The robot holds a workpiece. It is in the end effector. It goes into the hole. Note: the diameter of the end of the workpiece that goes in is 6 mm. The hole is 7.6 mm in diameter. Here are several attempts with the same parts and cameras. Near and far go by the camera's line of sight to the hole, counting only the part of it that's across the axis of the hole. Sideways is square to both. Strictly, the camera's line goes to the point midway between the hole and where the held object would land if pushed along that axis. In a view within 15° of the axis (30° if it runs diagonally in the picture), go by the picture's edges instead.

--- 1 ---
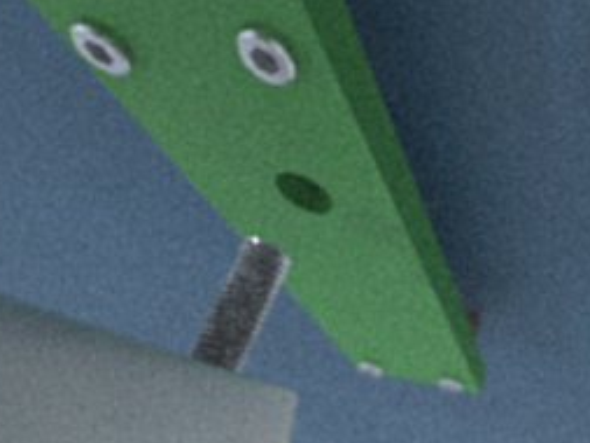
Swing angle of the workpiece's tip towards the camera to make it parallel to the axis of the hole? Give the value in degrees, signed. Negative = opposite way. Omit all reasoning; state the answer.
-5.9

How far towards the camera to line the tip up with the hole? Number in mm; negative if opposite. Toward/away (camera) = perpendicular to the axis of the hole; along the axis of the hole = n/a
1
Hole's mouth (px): (304, 194)

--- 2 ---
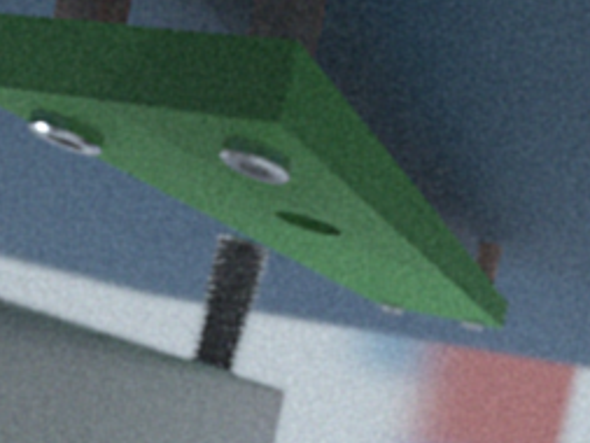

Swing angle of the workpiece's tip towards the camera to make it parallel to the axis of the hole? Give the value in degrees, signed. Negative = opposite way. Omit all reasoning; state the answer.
1.6
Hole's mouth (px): (309, 224)

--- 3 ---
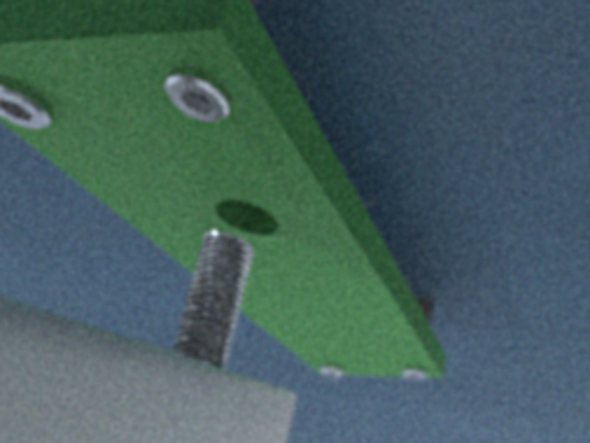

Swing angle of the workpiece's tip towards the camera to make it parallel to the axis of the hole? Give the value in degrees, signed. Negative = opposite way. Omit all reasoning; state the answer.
-2.3
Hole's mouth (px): (247, 218)

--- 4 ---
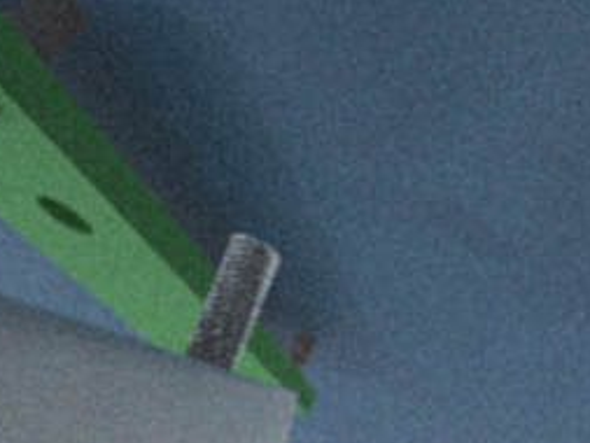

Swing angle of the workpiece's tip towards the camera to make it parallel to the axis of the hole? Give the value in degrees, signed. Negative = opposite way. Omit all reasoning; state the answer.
-3.8

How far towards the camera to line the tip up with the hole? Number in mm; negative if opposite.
-29
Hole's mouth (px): (65, 216)

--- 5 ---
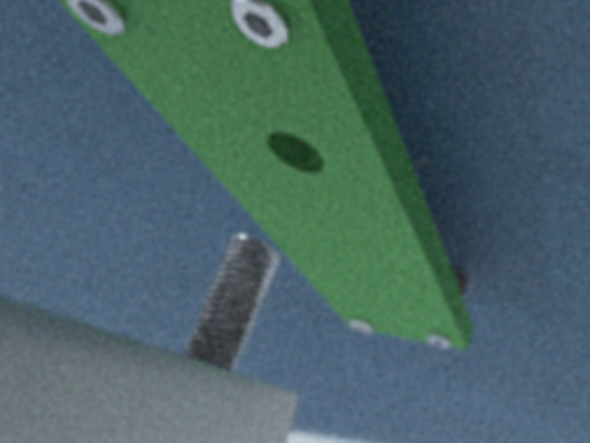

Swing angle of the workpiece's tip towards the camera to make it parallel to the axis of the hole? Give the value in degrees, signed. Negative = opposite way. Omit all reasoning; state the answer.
0.0

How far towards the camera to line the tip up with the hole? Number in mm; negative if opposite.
0
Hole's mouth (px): (295, 153)

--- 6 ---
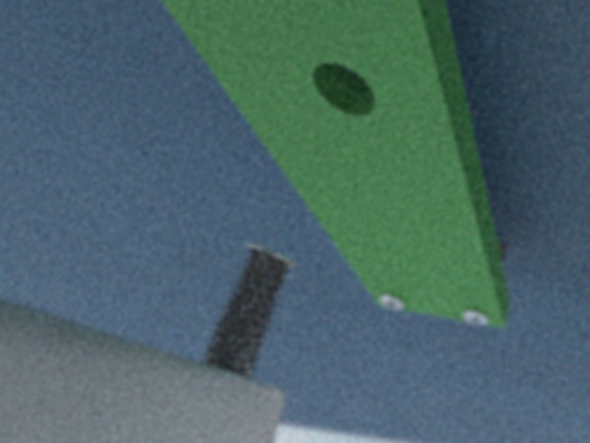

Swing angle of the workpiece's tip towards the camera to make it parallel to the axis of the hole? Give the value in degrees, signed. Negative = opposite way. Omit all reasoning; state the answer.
-19.3

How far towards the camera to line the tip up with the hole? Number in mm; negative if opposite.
3
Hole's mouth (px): (344, 90)

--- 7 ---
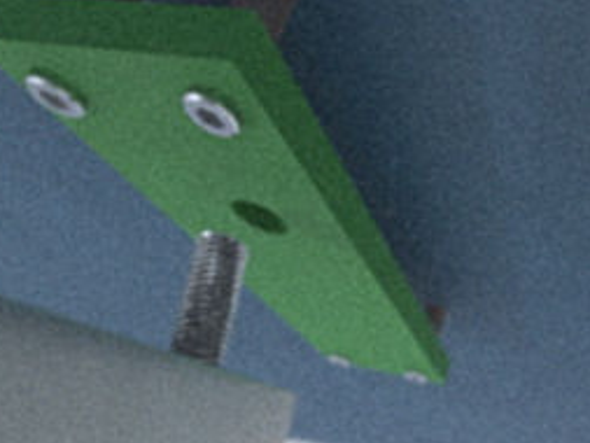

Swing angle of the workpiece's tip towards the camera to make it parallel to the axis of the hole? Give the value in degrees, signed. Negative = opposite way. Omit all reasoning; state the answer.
6.2

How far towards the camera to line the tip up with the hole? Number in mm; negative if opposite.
-2
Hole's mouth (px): (260, 218)

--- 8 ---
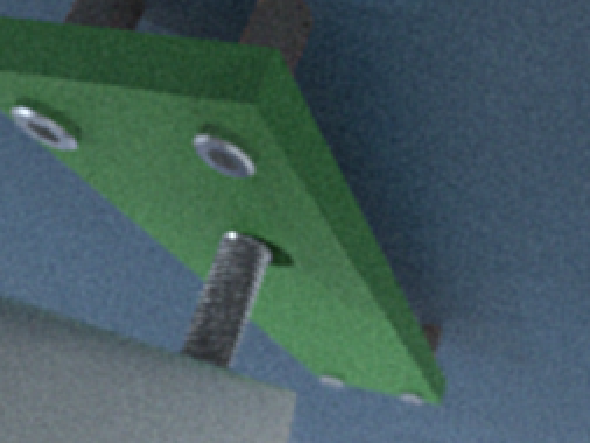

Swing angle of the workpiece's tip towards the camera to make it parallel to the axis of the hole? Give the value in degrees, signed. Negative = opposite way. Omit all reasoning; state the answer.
1.0

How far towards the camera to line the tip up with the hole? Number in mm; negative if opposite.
0
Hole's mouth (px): (263, 251)
